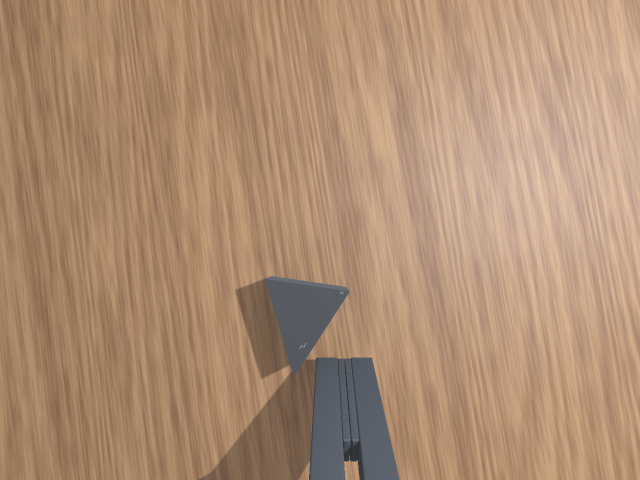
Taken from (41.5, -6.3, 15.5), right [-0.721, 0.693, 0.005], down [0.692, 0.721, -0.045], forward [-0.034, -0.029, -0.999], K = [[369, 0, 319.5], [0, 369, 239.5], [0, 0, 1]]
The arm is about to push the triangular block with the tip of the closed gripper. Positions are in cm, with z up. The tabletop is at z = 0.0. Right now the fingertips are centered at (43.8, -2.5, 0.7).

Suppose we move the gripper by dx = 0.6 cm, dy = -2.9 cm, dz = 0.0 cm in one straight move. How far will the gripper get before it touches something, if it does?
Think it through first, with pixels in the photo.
Path of the gripper's tip: (343, 367) to (282, 324)
Height above the table: 0.7 cm to 0.7 cm
After 0.6 cm, a finger hits the triangular block at (305, 350).
Answer: About 0.6 cm

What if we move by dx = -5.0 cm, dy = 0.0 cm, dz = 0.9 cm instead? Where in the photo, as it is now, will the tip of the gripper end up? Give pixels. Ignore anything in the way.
(441, 280)

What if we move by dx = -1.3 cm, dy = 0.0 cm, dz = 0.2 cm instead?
(367, 346)

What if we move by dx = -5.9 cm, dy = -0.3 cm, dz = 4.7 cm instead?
(504, 259)

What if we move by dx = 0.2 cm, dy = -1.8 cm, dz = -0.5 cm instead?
(308, 336)

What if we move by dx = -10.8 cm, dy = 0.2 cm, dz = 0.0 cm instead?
(539, 183)

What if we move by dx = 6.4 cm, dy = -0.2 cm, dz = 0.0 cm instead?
(222, 478)
